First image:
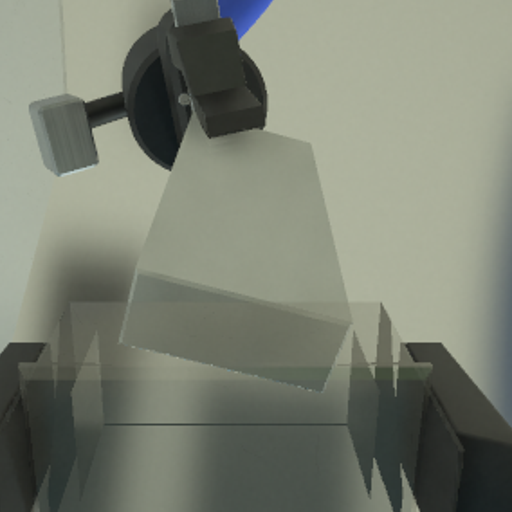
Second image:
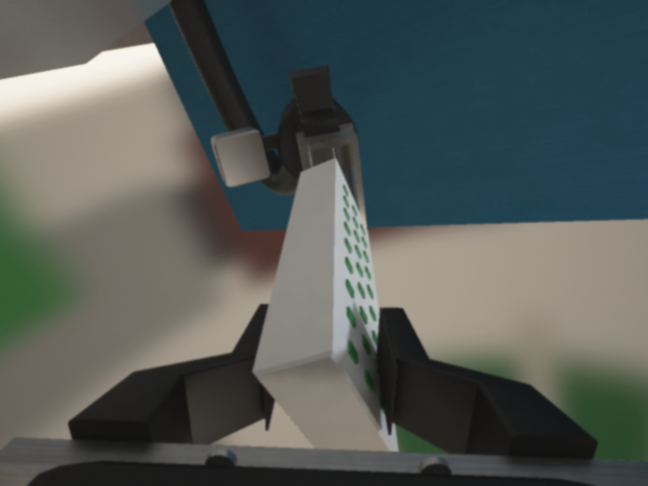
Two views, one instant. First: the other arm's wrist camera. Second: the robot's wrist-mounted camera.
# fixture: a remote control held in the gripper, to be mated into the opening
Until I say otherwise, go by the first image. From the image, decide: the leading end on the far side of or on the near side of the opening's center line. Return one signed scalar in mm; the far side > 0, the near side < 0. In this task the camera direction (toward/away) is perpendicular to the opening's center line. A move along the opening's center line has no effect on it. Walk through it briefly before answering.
The first image: leading end at [233, 335], opening at [225, 373]
The second image: leading end at [335, 202], opening at [336, 191]
Let g be the gap along the axis, d the offset away from the first image's camera, and s the offset to the right in the first image
s ≈ 1.7 mm
In the first image it looks 7.8 mm out along the axis: 0.52 g - 0.86 d + 0.01 s = 7.8
In the second image it looks -2.0 mm across the axis (right is positive): 0.99 d - 0.17 s = -2.0
Solving: g = 12.1 mm, d = -1.7 mm
Final answer: -1.7
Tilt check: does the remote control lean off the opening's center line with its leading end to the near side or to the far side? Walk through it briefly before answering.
Leading end at [233, 335]
50 mm back along its center line: [240, 231]
If it were straight, that would be at [231, 252]
The difference has a component of 20.7 px to the near side
At about 3.34 px/mm, that's 20.7 / 3.34 = 6.2 mm
Its back end leans asin(6.2 / 50) = 7° that way, so its leading end points to the far side
Final answer: Far side
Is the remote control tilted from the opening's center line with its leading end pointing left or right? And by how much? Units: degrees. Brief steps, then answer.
Leading end at [233, 335]
50 mm back along its center line: [240, 231]
If it were straight, that would be at [231, 252]
The difference has a component of 9.2 px right
At about 3.54 px/mm, that's 9.2 / 3.54 = 2.6 mm
Its back end leans asin(2.6 / 50) = 3° that way, so its leading end points left
Final answer: 3° left
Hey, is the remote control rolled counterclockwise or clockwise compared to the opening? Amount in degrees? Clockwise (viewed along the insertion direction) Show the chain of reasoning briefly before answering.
Across its leading end, its midline runs from [129, 309] to [334, 360]
Matched to the opening, that would run from [127, 332] to [340, 338]
So it's rolled about 15° counterclockwise
Final answer: 15° counterclockwise
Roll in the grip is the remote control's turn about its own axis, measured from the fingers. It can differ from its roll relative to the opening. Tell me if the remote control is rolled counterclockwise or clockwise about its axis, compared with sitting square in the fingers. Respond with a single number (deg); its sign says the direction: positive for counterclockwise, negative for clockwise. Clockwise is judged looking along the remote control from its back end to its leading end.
24
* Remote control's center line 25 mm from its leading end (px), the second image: [335, 225]
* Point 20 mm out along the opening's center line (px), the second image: [340, 204]
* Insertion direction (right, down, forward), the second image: [-0.08, -0.47, 0.88]
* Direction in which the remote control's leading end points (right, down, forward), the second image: [0.03, -0.53, 0.85]
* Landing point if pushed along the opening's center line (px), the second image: [333, 194]
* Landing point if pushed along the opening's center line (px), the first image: [233, 365]
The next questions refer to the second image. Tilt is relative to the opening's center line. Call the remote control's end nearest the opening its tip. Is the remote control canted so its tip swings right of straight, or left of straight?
Right
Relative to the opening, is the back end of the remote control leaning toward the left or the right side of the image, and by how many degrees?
Toward the left side, 7 degrees
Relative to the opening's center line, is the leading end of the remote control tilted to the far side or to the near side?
Near side
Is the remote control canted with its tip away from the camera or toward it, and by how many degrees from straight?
Tip toward the camera, 2°
